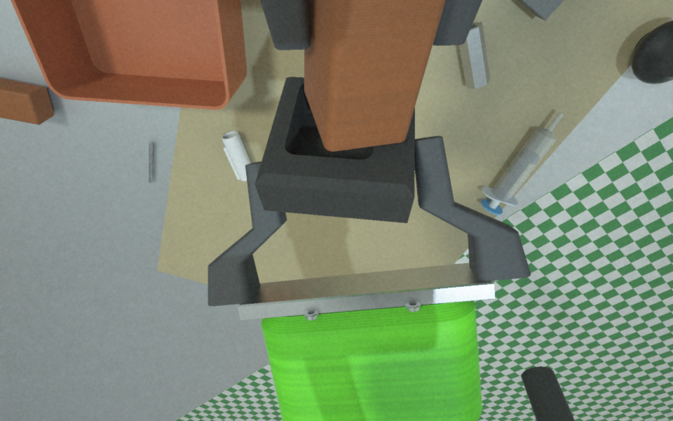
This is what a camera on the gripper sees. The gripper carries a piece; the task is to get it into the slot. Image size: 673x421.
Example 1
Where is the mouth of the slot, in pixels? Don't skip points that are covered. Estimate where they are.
[333, 117]
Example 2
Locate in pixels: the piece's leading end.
[352, 114]
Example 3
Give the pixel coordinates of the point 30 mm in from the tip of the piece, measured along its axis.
[366, 7]
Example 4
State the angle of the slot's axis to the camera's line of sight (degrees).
47°
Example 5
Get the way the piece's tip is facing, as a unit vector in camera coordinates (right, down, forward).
[-0.07, 0.61, 0.79]
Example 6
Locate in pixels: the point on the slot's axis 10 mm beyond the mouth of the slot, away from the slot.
[332, 90]
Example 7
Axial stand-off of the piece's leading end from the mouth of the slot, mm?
4.0 mm
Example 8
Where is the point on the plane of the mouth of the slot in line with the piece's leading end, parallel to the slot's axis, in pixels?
[352, 124]
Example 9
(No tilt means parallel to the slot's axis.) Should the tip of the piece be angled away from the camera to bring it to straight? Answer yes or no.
yes
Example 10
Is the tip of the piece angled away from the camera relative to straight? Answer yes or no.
no
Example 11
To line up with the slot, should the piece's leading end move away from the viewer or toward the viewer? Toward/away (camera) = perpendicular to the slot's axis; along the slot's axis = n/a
away
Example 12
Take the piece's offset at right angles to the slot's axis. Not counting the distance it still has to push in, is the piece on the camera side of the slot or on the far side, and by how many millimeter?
On the camera side, 3.3 mm.
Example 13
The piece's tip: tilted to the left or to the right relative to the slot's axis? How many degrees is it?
left, 5°
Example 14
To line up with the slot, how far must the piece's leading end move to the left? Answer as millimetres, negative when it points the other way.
5.5
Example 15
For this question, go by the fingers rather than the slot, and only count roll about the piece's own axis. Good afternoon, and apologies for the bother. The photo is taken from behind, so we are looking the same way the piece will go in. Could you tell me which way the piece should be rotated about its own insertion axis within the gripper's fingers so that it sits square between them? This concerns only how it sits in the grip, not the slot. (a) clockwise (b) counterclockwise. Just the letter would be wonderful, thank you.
a
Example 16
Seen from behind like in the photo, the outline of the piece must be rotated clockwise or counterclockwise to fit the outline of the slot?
clockwise
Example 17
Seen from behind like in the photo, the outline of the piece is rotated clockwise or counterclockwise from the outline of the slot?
counterclockwise
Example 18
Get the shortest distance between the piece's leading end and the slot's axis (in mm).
6.4 mm
